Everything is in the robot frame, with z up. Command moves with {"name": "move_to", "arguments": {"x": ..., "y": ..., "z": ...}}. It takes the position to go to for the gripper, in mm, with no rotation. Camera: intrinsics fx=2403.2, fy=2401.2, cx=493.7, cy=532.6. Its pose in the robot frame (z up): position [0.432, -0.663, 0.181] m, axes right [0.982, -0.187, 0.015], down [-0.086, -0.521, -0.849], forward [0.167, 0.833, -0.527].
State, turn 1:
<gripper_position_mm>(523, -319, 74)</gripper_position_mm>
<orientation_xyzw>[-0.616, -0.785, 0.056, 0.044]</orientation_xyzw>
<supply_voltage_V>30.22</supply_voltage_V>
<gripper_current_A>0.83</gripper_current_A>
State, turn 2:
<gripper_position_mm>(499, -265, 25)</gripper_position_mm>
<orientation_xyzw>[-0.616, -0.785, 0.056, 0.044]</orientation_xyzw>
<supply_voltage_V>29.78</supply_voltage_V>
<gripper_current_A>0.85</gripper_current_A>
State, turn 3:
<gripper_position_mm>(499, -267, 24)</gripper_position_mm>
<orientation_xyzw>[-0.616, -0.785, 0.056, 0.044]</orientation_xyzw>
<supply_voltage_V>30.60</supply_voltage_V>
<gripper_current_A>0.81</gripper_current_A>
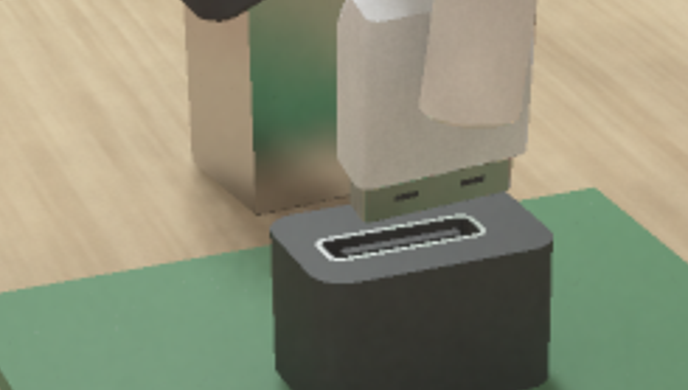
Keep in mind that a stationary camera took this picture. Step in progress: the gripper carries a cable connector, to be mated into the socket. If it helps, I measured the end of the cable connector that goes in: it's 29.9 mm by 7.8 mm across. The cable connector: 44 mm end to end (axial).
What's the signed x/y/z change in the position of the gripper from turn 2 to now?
(0, -2, -1)
